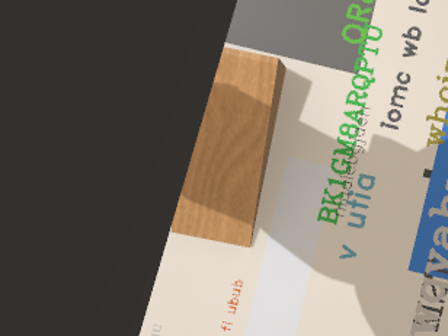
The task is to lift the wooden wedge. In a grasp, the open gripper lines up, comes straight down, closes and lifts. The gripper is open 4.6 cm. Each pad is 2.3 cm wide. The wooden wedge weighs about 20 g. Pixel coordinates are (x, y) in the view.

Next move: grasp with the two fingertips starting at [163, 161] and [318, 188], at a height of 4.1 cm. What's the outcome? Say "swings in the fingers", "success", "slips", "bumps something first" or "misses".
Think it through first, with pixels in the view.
Way in: clear.
Between the pads: nothing. They close 2.0 cm short of it.
Answer: misses
